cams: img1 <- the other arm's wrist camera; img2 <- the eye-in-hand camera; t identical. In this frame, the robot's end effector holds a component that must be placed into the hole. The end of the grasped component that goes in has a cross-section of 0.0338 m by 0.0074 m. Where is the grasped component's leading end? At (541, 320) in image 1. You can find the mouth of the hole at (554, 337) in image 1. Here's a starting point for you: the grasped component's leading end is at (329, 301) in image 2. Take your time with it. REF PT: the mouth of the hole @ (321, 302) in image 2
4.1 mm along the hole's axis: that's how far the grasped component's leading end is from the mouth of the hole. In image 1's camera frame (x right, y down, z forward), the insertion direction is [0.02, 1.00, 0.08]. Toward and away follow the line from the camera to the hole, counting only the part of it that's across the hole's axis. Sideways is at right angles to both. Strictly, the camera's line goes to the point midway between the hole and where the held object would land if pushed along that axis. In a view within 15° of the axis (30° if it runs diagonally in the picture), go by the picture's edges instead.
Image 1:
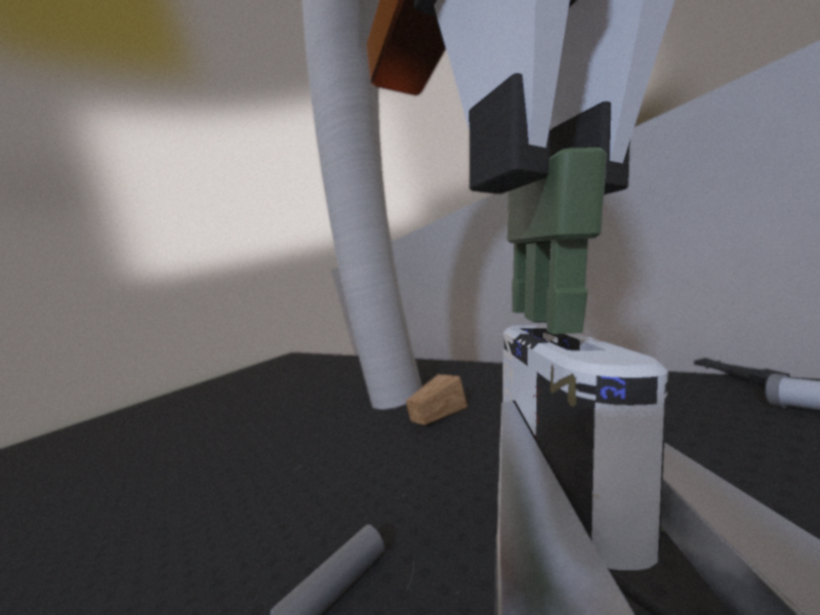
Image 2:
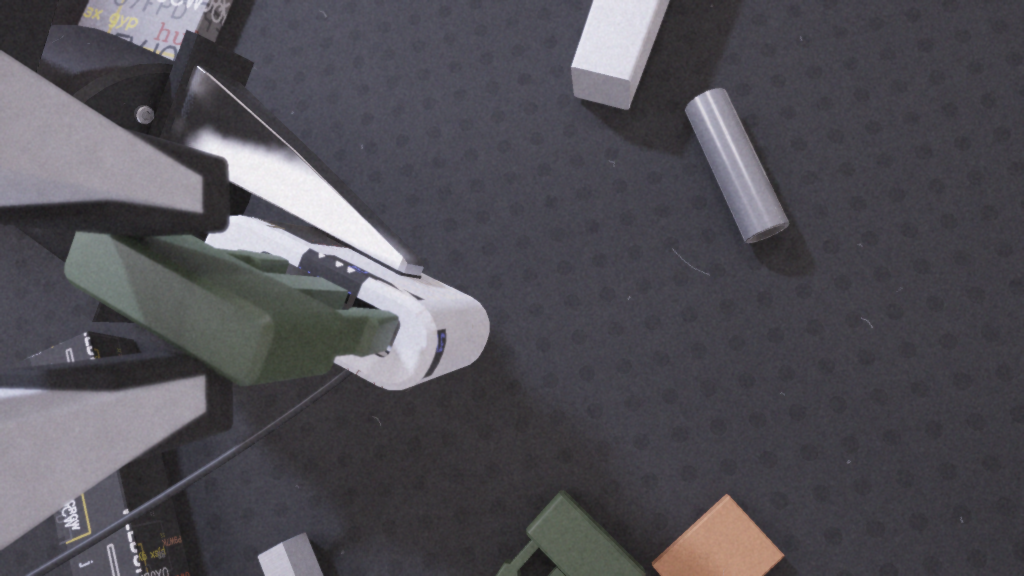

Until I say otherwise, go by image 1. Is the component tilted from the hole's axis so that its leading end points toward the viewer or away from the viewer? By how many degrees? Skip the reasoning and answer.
away, 5°
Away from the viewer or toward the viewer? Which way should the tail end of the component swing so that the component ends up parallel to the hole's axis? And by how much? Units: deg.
away, 5°
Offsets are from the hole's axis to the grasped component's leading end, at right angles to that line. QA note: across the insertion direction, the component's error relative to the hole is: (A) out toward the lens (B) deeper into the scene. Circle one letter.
B
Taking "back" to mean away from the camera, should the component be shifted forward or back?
forward
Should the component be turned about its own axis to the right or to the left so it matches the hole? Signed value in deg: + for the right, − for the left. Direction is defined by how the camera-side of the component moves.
-1
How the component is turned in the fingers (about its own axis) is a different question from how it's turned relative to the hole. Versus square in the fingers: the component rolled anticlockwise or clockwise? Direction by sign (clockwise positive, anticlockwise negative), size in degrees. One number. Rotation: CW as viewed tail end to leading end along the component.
24
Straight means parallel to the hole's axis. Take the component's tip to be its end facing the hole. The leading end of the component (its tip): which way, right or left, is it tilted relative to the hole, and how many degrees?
Left, 2°
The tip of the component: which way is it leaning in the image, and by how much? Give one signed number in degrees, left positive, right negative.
2°
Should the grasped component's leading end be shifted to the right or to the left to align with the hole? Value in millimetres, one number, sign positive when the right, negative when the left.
3
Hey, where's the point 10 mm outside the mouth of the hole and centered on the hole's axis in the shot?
(555, 299)
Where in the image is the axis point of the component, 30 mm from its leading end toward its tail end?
(546, 209)
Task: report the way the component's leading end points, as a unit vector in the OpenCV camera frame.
[0.02, 0.99, 0.16]
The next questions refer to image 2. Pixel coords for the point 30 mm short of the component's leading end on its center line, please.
(212, 298)
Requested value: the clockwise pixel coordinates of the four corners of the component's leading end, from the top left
(277, 254), (400, 316), (385, 352), (264, 288)
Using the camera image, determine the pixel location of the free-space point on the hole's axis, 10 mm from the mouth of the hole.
(293, 304)
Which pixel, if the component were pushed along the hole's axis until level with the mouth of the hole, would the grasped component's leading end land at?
(340, 301)
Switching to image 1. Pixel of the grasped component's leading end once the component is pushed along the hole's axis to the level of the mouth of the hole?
(541, 335)
